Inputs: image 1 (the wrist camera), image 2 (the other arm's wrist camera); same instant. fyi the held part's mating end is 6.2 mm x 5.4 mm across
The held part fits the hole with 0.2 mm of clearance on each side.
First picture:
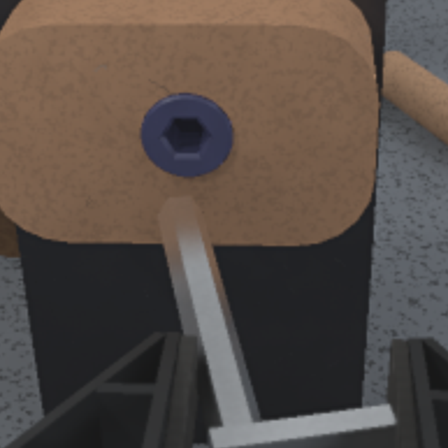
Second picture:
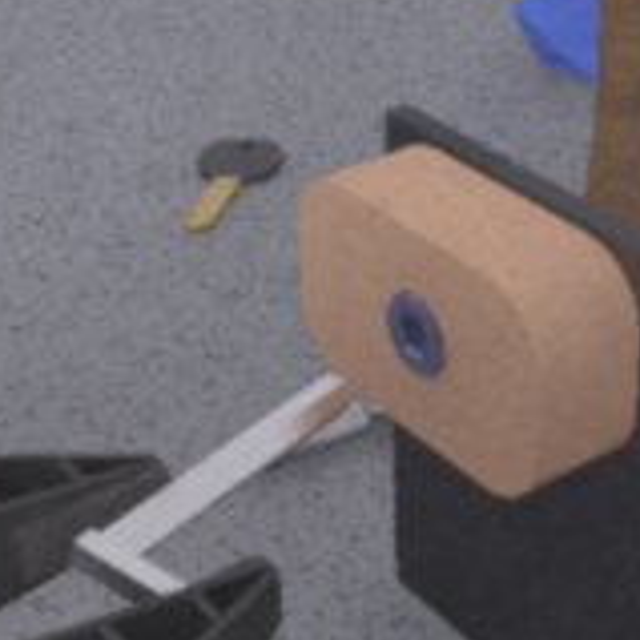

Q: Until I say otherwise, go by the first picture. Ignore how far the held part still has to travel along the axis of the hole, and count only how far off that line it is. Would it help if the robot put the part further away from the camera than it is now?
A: No
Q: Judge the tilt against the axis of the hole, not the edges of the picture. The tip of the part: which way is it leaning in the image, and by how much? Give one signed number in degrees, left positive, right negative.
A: 13°
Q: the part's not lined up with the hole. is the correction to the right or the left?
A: to the left
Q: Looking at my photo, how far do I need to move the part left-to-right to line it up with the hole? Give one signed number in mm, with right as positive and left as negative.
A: -0.9 mm
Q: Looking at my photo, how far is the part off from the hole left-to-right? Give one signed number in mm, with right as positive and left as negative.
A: +0.9 mm
